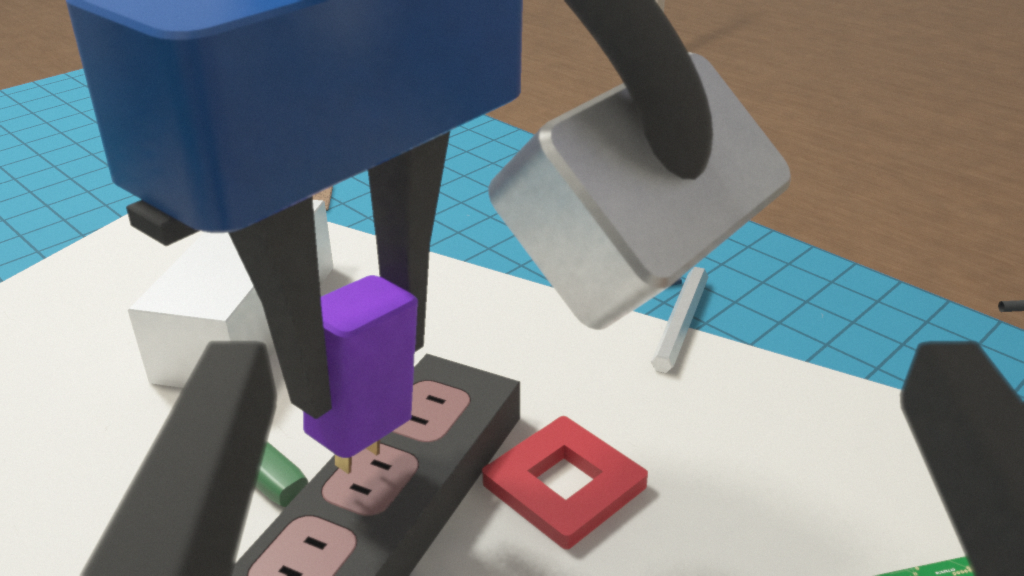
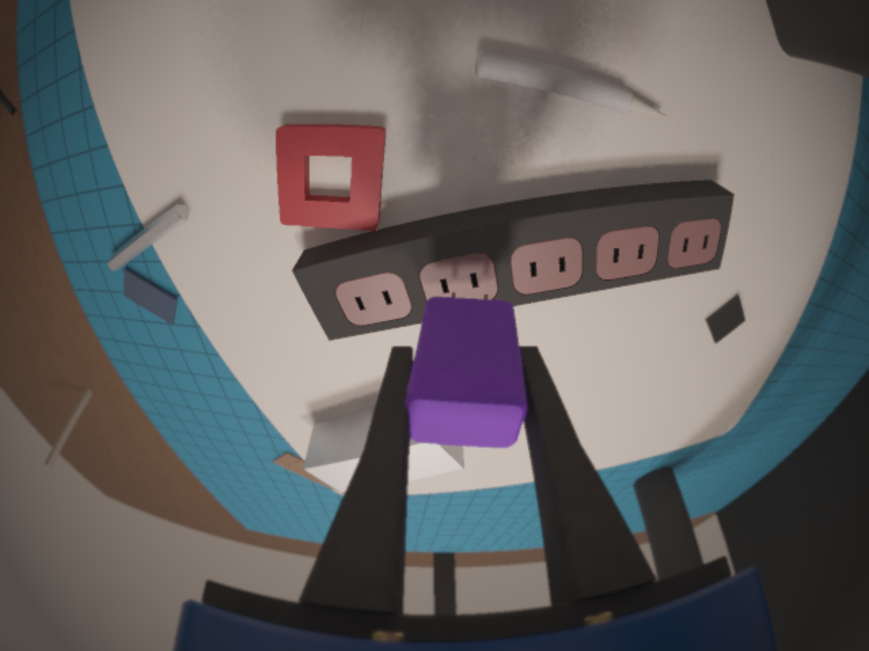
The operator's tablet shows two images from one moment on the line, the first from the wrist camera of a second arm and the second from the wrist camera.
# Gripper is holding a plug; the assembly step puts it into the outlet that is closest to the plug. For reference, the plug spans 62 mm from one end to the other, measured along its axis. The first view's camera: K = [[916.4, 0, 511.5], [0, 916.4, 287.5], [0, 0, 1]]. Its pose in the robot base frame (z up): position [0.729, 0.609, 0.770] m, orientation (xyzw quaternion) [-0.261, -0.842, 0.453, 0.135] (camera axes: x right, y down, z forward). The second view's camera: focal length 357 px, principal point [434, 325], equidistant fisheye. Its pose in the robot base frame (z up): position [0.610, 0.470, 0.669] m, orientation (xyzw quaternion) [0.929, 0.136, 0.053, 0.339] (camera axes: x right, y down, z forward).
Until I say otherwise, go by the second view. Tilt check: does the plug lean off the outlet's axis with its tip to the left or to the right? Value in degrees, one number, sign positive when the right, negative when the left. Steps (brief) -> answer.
Tip at [469, 299]
50 mm back along its center line: [465, 392]
If it were straight, that would be at [482, 398]
The difference has a component of 16.0 px to the left
At about 3.39 px/mm, that's 16.0 / 3.39 = 4.7 mm
Its back end leans asin(4.7 / 50) = 5° that way, so its tip points to the right
So: 5
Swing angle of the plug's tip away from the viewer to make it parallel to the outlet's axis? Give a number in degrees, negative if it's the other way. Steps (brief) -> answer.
If it were straight, the plug would be seen about 36° from end-on
It's seen about 33° from end-on
Its back end leans 36 - 33 = 3° toward the viewer, so its tip points away from the viewer
So: -3
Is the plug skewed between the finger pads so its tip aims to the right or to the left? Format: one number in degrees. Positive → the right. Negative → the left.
6
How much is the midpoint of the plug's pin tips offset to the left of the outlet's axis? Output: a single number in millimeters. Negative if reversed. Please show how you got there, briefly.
Tip at [469, 299], outlet at [459, 283]
Gap along the axis ≈ 9.7 mm
Pushed straight in, it lands at [467, 286]
Its miss has a component of 7.7 px to the right
Scale that way ≈ 2.37 px/mm
Offset = 7.7 / 2.37 = 3.2 mm
So: -3.2
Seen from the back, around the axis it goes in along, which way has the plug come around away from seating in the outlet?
Clockwise
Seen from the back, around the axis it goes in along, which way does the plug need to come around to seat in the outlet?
Counterclockwise
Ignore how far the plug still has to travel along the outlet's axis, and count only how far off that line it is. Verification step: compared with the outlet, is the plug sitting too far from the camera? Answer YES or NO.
YES
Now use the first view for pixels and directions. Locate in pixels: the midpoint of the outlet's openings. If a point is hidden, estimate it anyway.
[370, 476]
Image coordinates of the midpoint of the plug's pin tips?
[357, 460]
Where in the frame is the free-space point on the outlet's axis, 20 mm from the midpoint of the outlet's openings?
[365, 433]
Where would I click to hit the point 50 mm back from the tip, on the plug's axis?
[359, 336]
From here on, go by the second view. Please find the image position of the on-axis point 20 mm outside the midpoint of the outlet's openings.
[462, 312]
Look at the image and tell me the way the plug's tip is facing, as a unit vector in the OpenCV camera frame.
[0.10, -0.60, 0.79]
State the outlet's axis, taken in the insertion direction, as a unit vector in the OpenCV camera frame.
[-0.01, -0.64, 0.76]
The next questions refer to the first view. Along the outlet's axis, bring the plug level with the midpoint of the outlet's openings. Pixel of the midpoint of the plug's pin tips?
[360, 480]
